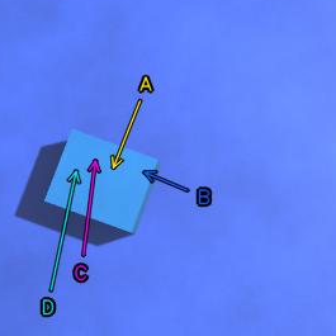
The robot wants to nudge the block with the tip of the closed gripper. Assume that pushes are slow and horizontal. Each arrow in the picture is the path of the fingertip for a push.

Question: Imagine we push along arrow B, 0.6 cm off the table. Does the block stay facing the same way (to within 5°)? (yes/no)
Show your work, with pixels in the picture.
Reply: The push goes from (187, 190) to (144, 172).
In the picture, it goes mostly left.
The center of mass is at (104, 182).
The push's line passes above the center of mass.
Pushing left, above the center of mass, turns it counterclockwise.
Answer: no
